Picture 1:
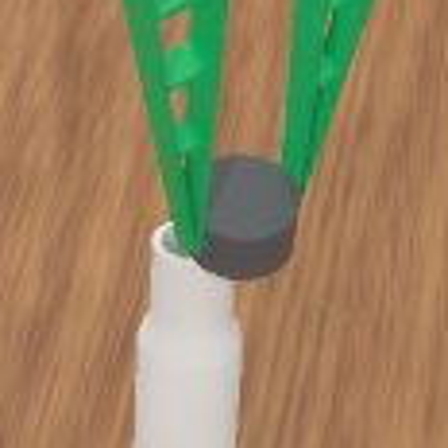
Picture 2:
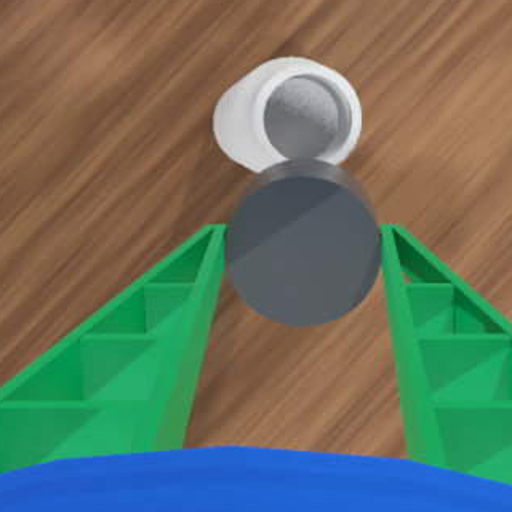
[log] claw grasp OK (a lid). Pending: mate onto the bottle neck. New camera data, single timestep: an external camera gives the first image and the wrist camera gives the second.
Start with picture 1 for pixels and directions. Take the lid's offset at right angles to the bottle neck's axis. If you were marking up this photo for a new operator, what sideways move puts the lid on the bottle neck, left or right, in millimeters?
Left, 8.8 mm
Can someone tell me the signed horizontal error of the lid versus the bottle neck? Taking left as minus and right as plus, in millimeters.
+8.8 mm
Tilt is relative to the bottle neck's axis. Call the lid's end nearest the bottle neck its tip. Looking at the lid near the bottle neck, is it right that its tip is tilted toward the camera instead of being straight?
No
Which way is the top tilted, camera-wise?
Toward the camera.
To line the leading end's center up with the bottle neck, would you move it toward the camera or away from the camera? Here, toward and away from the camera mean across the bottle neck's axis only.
away
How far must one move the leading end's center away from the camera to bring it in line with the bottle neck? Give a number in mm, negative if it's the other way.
+14.1
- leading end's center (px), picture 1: (239, 238)
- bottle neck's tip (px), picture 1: (194, 240)
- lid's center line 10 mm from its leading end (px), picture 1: (243, 201)
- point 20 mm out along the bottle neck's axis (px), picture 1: (199, 150)
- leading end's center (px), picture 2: (304, 230)
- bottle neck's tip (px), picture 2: (307, 118)
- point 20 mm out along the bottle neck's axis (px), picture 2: (324, 117)
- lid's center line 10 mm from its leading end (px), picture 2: (302, 250)
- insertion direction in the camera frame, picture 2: [-0.13, -0.10, 0.99]
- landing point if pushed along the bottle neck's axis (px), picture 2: (296, 224)
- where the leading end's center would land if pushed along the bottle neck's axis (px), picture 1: (236, 282)
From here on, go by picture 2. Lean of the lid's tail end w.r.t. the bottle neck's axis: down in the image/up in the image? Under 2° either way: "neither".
down
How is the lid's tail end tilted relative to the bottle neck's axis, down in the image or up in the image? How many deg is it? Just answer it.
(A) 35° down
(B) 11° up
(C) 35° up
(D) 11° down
D
